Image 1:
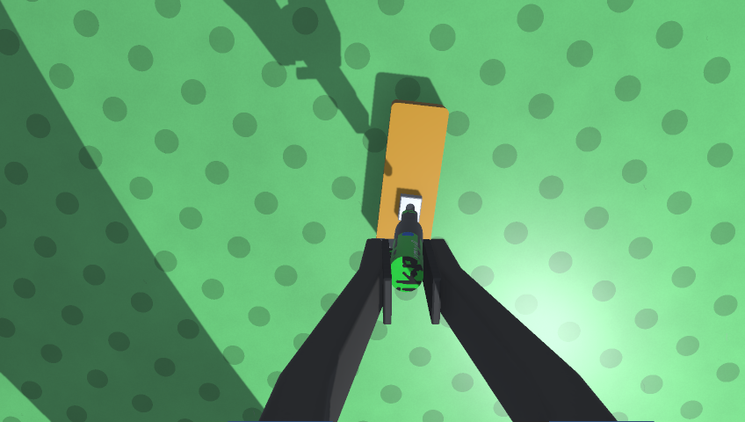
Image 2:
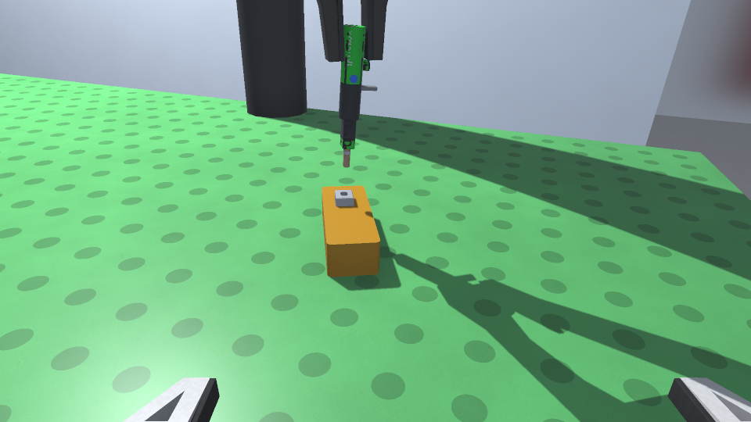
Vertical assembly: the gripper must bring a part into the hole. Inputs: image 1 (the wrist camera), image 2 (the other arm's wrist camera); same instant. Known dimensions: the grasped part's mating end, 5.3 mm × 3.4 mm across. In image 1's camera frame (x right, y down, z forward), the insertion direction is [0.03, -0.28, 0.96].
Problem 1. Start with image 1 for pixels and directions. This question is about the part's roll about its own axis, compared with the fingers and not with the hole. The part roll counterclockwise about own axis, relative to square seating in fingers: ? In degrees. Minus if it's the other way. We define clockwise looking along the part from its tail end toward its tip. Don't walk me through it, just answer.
0

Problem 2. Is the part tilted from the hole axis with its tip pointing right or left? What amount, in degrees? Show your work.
Tip at [410, 215]
50 mm back along its center line: [407, 252]
If it were straight, that would be at [415, 256]
The difference has a component of 7.0 px left
At about 2.88 px/mm, that's 7.0 / 2.88 = 2.4 mm
Its tail end leans asin(2.4 / 50) = 3° that way, so its tip points right
=> Right, 3°

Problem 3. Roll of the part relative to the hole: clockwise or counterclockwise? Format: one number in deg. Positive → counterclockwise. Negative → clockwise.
6

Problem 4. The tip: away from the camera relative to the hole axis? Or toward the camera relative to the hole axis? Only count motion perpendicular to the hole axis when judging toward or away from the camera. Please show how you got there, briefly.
Image 1: tip at [410, 215], hole at [410, 209]
Image 2: tip at [346, 165], hole at [344, 193]
Let g be the gap along the axis, d the offset away from image 1's camera, and s the offset to the right in image 1
s ≈ -0.3 mm
In image 1 it looks 2.5 mm out along the axis: 0.28 g + 0.96 d = 2.5
In image 2 it looks 15.3 mm out along the axis: 0.91 g + 0.38 d - 0.13 s = 15.3
Solving: g = 17.9 mm, d = -2.6 mm
=> Toward
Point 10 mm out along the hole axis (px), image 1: [410, 215]
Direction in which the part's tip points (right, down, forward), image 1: [0.08, -0.25, 0.97]
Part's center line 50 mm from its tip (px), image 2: [351, 72]
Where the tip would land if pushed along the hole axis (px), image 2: [346, 195]
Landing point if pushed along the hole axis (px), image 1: [408, 204]
